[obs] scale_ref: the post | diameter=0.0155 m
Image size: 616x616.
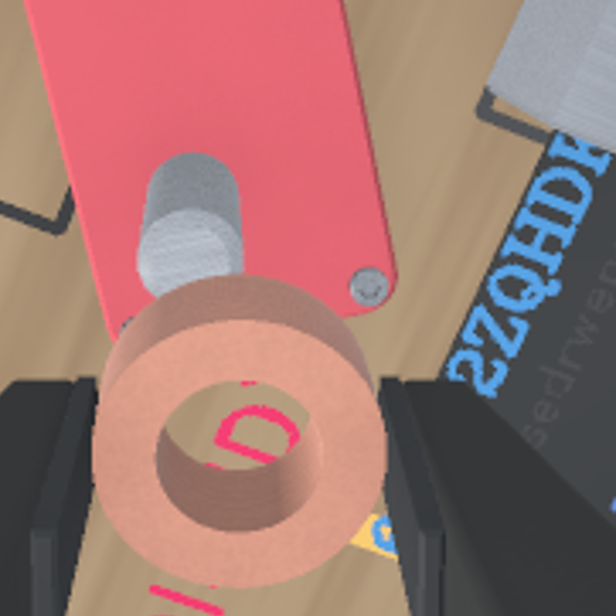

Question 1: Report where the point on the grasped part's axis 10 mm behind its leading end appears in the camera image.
[238, 445]
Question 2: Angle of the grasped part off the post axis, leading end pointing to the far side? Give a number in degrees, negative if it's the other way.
-1
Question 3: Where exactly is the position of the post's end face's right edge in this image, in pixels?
[230, 264]
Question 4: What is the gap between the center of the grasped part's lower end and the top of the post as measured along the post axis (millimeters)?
44.1 mm
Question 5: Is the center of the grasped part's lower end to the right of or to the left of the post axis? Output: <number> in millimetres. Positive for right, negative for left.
5.6
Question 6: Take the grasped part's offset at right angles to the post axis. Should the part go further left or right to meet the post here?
left
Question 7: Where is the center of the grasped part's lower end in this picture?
[236, 400]
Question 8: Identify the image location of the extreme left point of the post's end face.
[150, 265]
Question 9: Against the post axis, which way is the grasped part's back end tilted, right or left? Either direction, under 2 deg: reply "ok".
ok
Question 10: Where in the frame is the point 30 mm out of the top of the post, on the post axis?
[187, 349]
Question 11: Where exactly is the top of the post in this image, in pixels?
[190, 265]
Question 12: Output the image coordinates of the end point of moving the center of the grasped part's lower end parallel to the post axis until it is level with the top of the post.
[229, 265]
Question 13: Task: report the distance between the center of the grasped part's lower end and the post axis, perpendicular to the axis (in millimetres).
5.6 mm
